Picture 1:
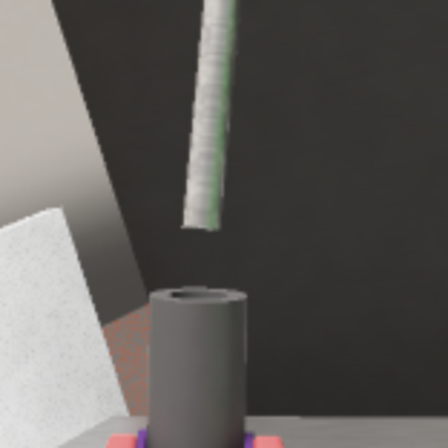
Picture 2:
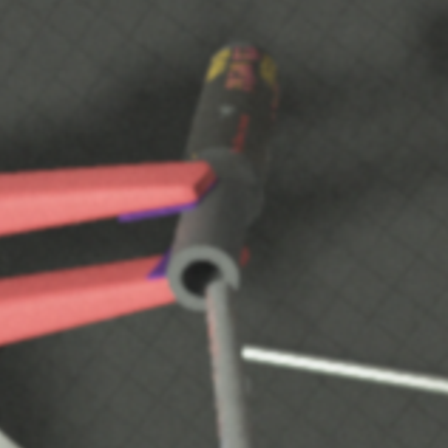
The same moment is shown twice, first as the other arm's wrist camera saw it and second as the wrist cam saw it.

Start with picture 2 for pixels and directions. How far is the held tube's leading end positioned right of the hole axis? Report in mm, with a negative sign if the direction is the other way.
3.5
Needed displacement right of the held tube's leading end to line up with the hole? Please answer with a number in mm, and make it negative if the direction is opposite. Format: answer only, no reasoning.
-3.5
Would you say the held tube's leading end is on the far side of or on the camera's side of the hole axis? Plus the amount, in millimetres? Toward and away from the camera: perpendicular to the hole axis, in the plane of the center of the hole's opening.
camera's side, 2.0 mm
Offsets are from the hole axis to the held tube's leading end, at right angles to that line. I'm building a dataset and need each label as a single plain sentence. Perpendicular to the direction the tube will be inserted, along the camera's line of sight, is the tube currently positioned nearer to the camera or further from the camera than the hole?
It is positioned nearer to the camera.
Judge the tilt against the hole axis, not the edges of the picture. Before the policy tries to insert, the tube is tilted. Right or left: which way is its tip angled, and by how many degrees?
Left, 8 degrees
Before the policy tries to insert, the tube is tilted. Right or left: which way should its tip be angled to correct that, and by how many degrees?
Right, 8 degrees
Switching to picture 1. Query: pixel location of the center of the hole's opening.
[198, 295]
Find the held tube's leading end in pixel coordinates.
[201, 228]
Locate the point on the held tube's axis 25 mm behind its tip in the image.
[219, 32]
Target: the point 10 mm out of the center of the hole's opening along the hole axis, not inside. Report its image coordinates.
[199, 213]
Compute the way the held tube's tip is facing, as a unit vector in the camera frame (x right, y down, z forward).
[-0.09, 0.99, -0.14]
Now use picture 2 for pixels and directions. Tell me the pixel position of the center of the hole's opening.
[202, 278]
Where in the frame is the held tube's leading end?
[220, 293]
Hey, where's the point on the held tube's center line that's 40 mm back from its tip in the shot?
[237, 436]
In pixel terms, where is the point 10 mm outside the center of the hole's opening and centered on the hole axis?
[196, 307]
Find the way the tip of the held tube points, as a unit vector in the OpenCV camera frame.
[-0.12, -0.35, 0.93]
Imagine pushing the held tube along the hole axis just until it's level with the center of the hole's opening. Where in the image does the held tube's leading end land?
[224, 272]
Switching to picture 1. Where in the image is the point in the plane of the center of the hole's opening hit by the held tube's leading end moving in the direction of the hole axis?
[200, 290]
